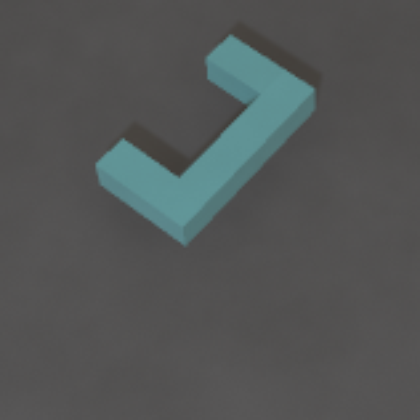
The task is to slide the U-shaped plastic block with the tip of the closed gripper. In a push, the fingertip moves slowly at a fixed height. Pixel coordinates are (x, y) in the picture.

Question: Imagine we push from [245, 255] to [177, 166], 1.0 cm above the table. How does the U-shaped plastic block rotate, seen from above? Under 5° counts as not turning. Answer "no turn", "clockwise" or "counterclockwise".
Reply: clockwise
